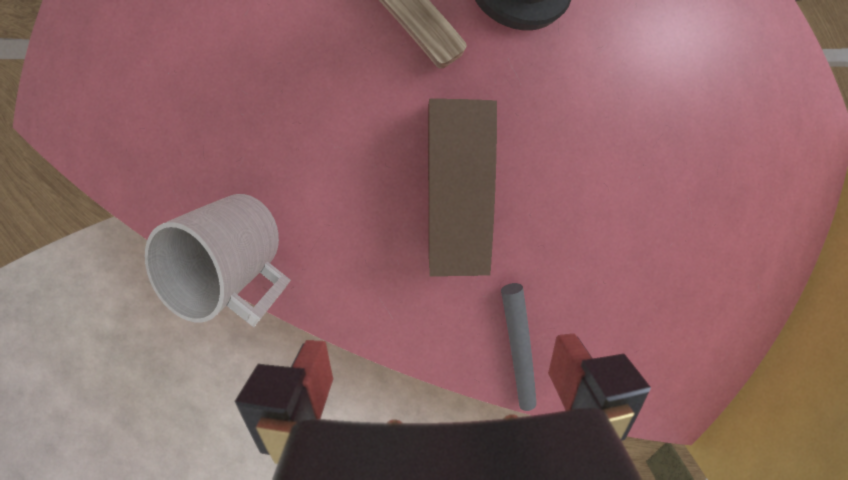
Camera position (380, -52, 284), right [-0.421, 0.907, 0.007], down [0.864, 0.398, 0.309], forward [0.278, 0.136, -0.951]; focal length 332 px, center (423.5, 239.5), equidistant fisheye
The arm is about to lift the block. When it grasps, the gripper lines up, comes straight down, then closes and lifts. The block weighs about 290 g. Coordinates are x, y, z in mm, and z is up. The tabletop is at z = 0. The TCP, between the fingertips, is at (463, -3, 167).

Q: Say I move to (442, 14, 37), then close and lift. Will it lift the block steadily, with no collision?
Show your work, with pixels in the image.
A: Open fingertips: (398, 245) and (526, 243)
Their height above the table: 37 mm
Way in: clear.
The fingers overlap it by 15 mm from their tips.
Width at the pads: 47 mm
Once gripped, the pads press on it head-on.
Weight: about 290 g
Center of mass: (458, 185), 45 mm horizontally from the middle of where it's gripped
The pads can hold that.
Answer: Yes
